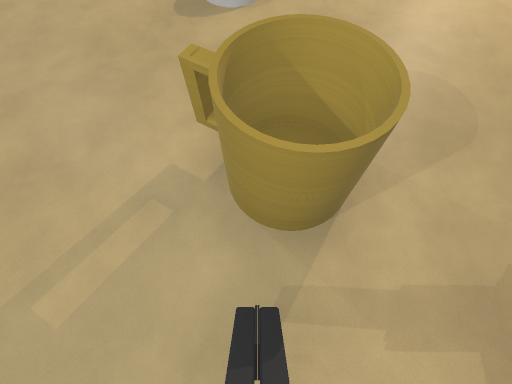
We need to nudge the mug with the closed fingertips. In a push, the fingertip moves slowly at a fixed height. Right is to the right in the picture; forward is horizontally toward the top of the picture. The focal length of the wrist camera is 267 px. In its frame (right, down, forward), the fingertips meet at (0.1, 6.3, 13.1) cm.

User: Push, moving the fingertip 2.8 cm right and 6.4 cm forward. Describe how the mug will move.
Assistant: It slides, and turns counterclockwise by about 10° (seen from above).
